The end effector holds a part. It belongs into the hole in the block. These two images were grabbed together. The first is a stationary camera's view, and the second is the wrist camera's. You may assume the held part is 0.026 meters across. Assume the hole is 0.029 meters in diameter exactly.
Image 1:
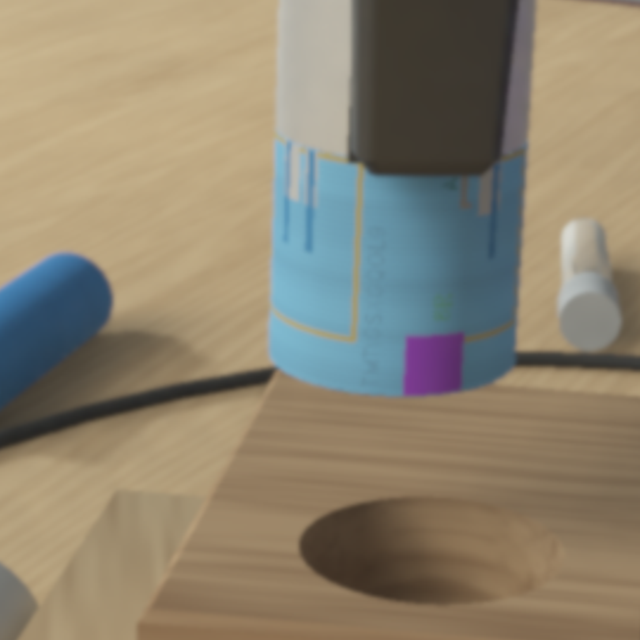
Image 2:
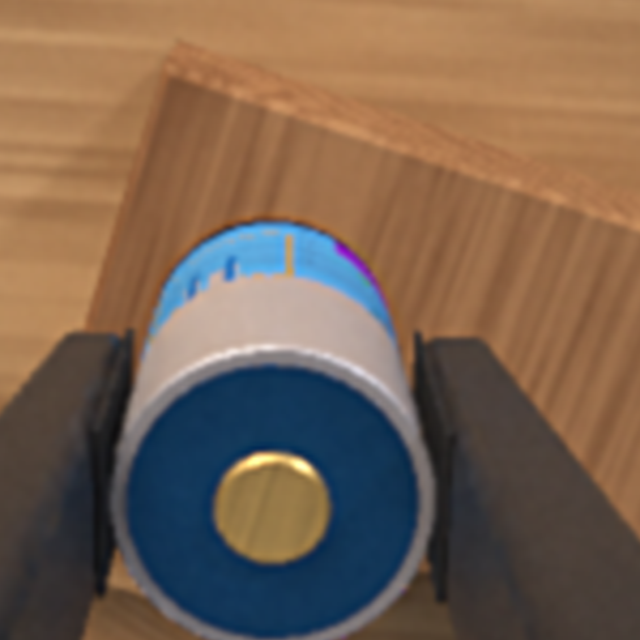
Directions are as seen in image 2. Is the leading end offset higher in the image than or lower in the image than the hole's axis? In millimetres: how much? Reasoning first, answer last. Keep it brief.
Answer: Leading end at [271, 341], hole at [270, 336]
Gap along the axis ≈ 21.9 mm
Pushed straight in, it lands at [272, 293]
Its miss has a component of 42.6 px toward the top of the picture
Scale that way ≈ 7.97 px/mm
Offset = 42.6 / 7.97 = 5.3 mm
Answer: higher, 5.3 mm
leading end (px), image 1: [392, 357]
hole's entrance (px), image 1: [432, 548]
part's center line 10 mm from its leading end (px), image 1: [396, 267]
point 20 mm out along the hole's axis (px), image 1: [441, 374]
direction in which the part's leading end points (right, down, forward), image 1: [-0.06, 0.96, 0.27]
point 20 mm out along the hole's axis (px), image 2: [270, 383]
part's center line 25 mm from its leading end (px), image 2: [272, 410]
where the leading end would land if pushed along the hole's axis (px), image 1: [383, 549]
